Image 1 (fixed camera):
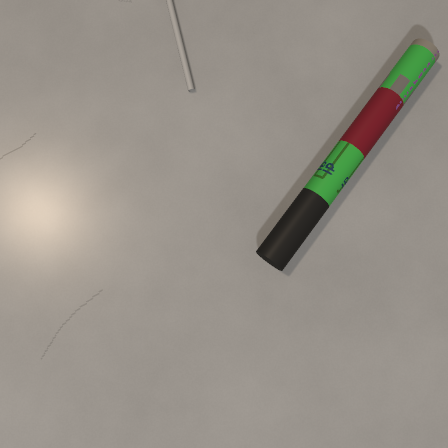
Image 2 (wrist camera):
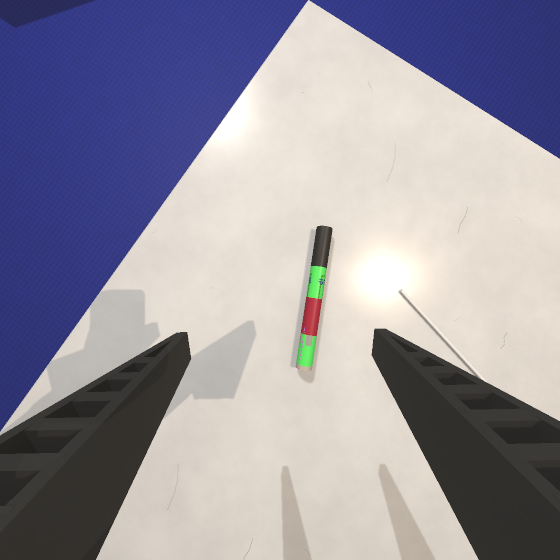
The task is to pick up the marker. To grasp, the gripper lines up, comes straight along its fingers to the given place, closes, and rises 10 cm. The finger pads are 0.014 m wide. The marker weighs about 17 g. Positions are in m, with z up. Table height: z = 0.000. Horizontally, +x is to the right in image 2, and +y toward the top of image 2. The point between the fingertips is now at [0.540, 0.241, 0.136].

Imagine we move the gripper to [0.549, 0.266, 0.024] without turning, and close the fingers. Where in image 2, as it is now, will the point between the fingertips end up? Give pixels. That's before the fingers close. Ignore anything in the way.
[290, 291]

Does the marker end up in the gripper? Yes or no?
No

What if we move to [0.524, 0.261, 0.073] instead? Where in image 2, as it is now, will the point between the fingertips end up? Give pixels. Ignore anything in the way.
[258, 297]

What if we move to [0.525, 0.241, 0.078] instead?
[259, 325]
